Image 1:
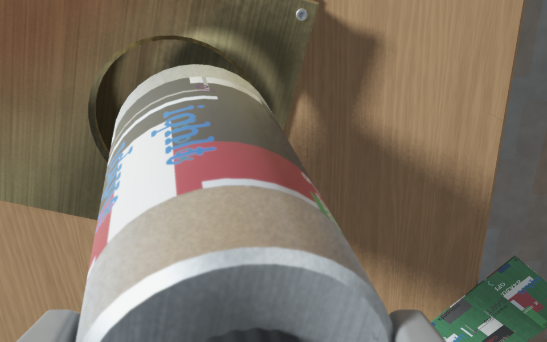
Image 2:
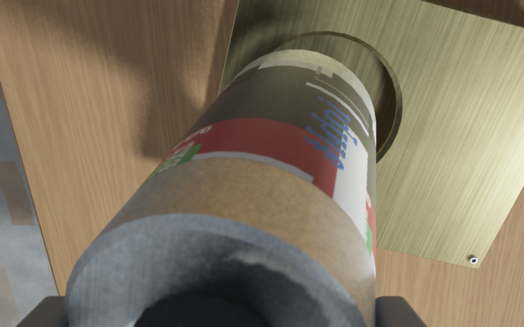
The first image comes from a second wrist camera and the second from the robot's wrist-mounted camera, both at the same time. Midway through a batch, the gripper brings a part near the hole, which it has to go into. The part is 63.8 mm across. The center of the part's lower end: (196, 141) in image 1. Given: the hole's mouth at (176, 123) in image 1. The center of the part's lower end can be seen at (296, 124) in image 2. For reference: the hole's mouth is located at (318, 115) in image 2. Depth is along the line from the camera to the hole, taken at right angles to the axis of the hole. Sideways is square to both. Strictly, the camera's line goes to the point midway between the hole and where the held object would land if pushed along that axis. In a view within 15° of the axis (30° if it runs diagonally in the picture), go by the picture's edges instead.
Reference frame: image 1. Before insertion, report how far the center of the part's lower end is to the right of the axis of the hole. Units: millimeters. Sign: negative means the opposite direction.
10.5

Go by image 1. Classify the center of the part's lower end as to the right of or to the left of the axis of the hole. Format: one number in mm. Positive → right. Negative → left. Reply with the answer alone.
10.5

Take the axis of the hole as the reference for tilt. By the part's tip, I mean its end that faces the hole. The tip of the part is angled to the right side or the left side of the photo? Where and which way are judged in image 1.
It is angled to the left side.

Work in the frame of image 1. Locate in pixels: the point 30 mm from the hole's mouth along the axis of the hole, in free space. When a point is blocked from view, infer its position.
(162, 152)

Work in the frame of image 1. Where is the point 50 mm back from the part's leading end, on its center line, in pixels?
(207, 202)

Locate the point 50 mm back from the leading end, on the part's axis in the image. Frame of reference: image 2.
(275, 181)

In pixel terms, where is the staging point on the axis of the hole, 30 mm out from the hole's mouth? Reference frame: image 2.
(326, 142)

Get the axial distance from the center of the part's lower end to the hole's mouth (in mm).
15.8 mm

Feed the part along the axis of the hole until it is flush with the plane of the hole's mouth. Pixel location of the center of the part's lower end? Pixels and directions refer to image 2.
(294, 111)

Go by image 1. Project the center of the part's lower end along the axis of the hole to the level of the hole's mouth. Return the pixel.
(201, 127)

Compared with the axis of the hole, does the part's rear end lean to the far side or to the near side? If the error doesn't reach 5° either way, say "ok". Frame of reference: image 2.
ok

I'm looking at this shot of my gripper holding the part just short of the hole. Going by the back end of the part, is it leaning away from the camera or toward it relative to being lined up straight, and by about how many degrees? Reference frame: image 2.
Toward the camera, 3°
